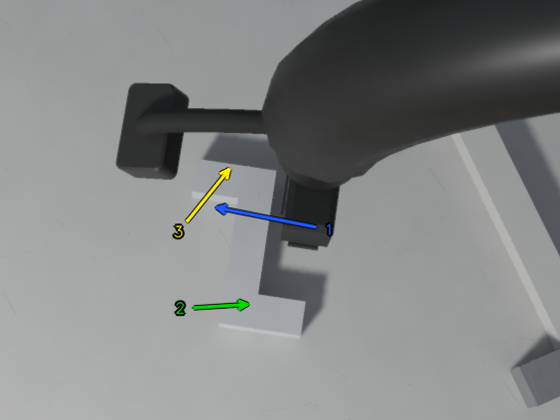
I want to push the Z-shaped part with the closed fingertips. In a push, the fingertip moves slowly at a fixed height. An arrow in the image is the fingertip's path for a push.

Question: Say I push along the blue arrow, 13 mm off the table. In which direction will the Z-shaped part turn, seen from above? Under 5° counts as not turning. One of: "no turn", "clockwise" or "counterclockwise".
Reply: counterclockwise
